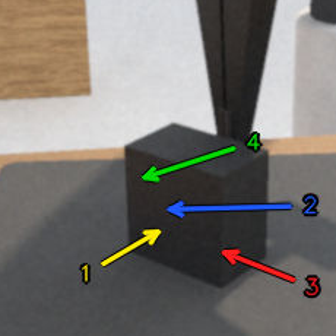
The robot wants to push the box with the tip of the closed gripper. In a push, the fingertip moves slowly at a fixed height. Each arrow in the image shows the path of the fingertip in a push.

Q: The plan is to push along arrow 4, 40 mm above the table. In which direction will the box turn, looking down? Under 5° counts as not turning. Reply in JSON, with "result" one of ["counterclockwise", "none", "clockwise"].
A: {"result": "counterclockwise"}
